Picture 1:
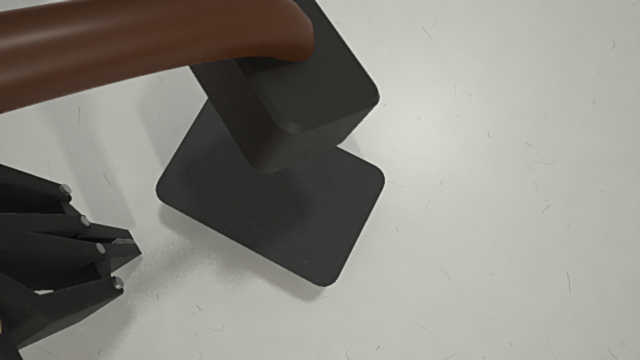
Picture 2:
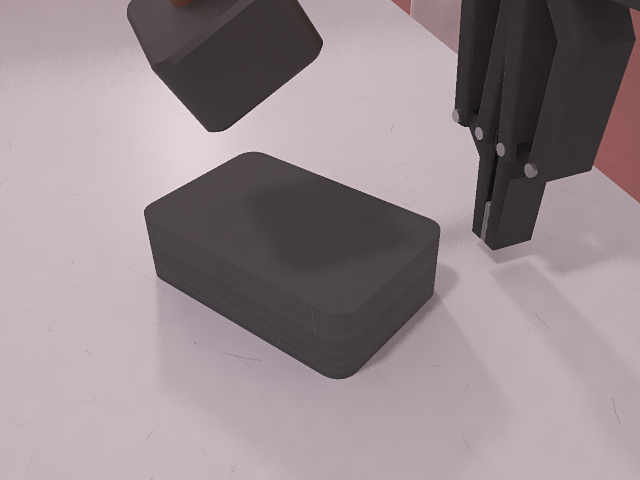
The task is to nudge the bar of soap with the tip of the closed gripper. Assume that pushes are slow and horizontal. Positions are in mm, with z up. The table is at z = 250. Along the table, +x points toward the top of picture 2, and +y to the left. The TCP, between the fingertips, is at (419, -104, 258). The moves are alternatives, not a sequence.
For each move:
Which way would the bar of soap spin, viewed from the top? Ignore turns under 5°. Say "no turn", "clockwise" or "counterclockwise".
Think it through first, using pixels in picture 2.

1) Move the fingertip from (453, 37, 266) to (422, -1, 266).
Center of mass: (290, 250)
Path: (143, 175) to (227, 215)
Looking along the push, its line passes 1 mm right of the center of mass.
That leaves almost no lever to turn it.
Answer: no turn

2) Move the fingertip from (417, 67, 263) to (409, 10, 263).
Center of mass: (290, 250)
Path: (45, 231) to (193, 243)
The line of the push goes through the center of mass.
That leaves almost no lever to turn it.
Answer: no turn
